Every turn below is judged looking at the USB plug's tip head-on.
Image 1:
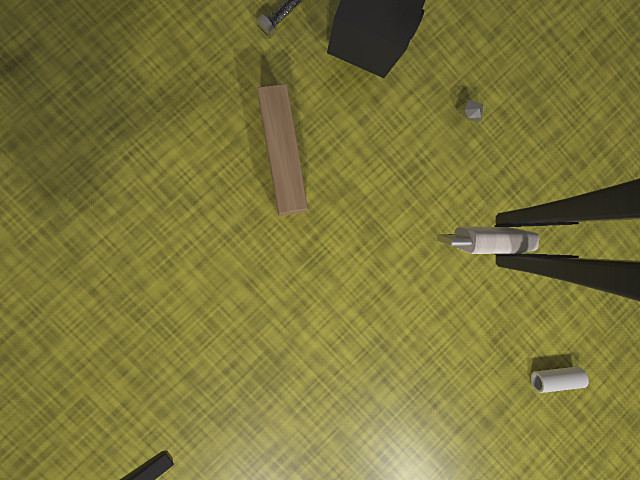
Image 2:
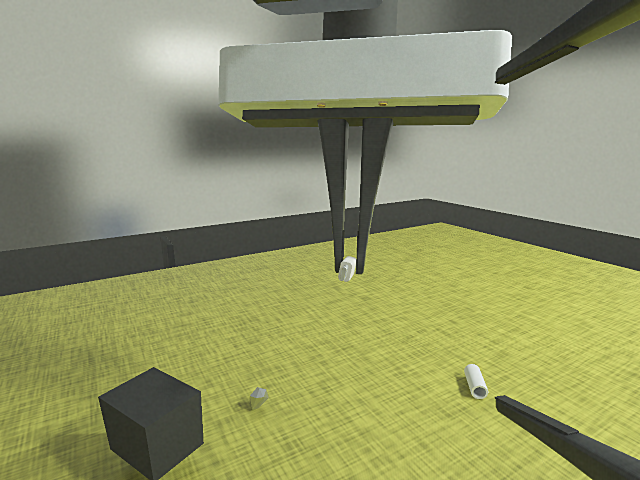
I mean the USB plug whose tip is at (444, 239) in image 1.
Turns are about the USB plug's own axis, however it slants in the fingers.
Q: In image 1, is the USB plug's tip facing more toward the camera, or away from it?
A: toward
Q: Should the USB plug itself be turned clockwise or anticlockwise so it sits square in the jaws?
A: anticlockwise
